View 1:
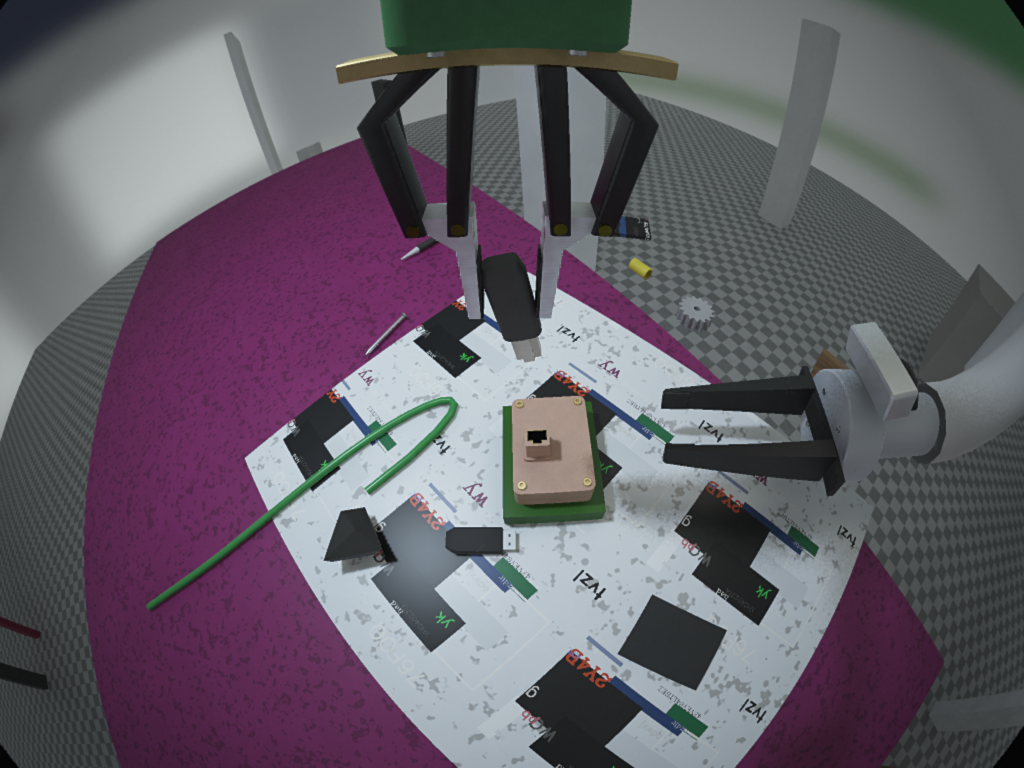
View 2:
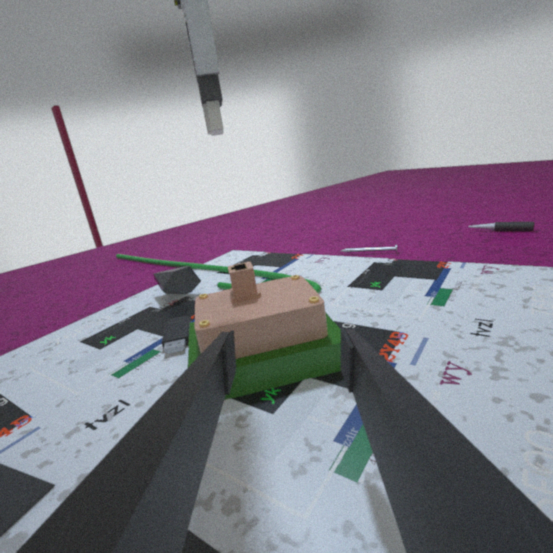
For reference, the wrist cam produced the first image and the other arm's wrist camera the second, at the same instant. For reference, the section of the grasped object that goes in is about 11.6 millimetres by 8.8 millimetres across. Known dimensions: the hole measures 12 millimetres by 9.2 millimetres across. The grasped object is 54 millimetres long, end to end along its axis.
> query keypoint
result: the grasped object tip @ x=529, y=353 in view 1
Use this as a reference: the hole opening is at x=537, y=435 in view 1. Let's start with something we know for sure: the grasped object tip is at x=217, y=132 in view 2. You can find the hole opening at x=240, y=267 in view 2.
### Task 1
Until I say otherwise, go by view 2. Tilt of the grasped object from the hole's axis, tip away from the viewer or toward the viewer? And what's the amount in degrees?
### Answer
10° toward

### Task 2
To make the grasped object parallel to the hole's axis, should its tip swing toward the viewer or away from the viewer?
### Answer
away

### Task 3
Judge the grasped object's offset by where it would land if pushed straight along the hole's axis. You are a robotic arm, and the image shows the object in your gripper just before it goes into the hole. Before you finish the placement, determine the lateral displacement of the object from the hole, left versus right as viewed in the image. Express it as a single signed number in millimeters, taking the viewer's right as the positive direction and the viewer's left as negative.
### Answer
+1 mm

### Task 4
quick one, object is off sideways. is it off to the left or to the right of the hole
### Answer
to the right

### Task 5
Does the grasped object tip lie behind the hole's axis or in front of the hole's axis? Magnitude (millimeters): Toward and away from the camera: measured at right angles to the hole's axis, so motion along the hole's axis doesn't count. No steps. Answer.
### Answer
3 mm behind

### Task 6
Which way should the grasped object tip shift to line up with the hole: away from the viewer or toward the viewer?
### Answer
toward

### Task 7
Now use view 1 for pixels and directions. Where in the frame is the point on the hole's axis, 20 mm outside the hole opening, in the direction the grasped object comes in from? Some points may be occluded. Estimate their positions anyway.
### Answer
x=536, y=419

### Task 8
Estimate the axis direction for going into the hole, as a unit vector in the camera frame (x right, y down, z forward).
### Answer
[0.08, 0.61, 0.79]

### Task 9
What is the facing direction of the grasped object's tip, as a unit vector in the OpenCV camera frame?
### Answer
[0.25, 0.60, 0.76]

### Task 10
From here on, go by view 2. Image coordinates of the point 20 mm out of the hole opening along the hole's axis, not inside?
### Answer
x=234, y=235

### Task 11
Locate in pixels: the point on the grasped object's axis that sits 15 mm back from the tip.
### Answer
x=212, y=104

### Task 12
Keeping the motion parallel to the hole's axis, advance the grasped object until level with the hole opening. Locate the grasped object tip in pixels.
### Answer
x=241, y=265

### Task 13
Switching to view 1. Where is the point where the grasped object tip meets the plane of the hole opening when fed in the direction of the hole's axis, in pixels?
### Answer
x=532, y=433
